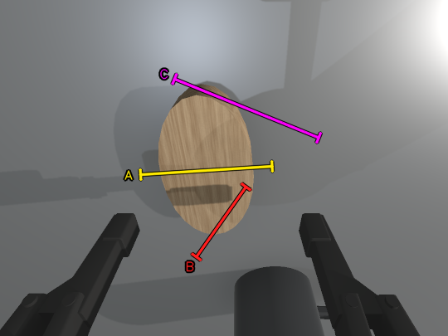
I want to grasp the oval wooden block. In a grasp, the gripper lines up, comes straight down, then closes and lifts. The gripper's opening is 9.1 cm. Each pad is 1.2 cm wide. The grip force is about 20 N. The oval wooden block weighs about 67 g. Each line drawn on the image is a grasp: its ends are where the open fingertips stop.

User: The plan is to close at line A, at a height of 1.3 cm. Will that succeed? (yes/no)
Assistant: yes
